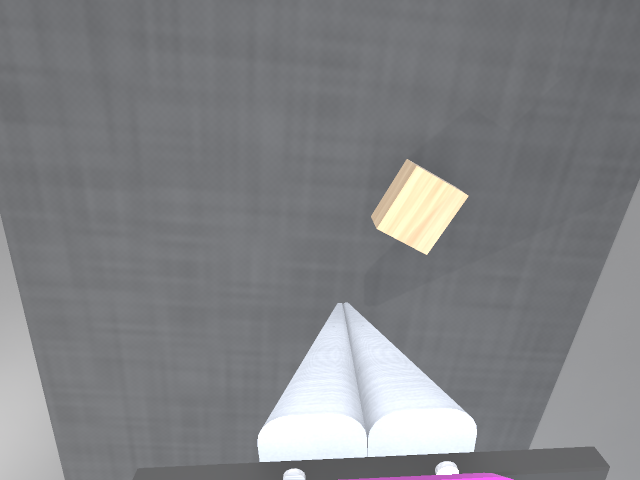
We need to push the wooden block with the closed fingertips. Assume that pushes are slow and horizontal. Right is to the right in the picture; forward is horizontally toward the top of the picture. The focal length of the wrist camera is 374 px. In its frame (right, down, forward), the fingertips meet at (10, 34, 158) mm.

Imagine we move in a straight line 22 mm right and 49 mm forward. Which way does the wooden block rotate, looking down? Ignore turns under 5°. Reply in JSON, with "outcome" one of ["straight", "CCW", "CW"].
{"outcome": "CW"}
